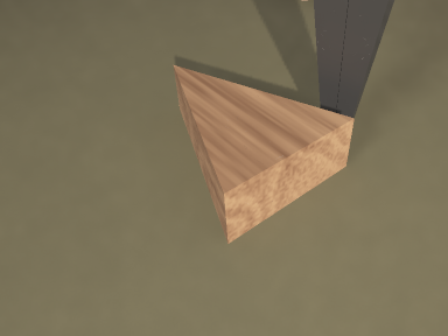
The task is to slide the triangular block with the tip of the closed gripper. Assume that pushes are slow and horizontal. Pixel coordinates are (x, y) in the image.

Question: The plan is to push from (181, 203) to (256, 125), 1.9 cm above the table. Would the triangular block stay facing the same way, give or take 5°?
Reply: No
